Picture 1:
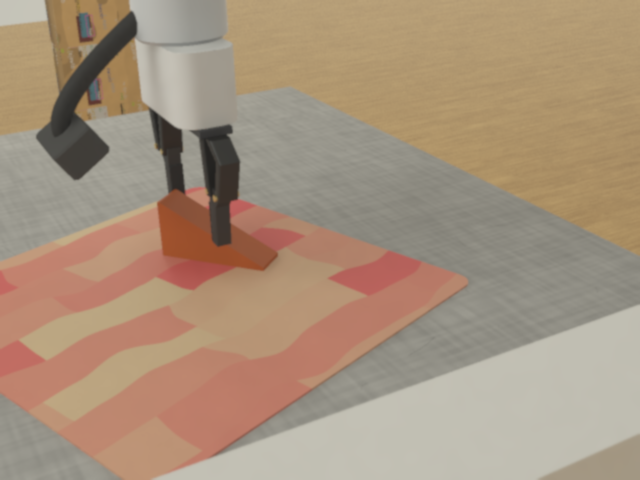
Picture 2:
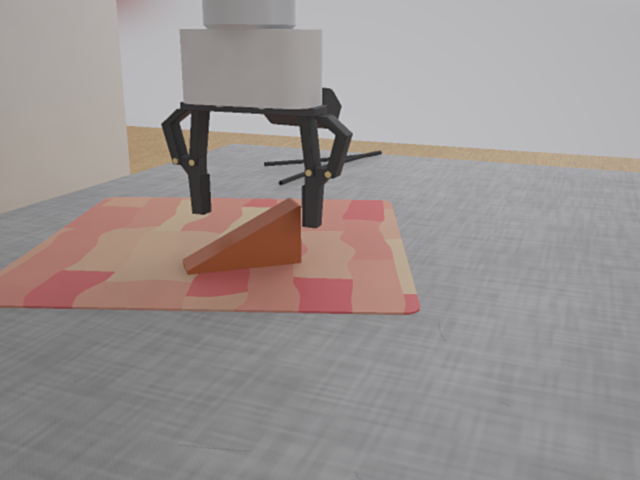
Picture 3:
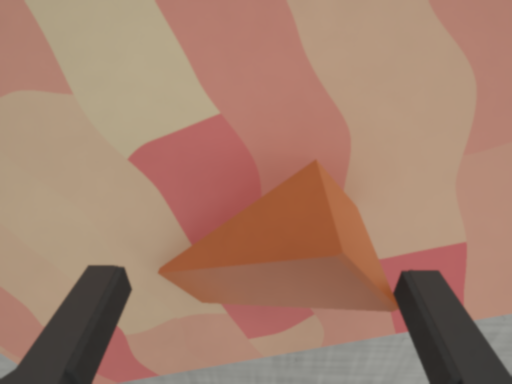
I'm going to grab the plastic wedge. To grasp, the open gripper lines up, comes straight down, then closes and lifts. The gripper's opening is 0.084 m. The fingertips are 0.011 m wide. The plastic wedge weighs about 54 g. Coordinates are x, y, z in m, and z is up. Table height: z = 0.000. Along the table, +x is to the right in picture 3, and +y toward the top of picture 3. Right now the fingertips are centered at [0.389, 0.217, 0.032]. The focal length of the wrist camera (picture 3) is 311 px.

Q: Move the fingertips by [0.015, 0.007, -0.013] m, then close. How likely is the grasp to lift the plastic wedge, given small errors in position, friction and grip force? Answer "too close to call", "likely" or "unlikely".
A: too close to call
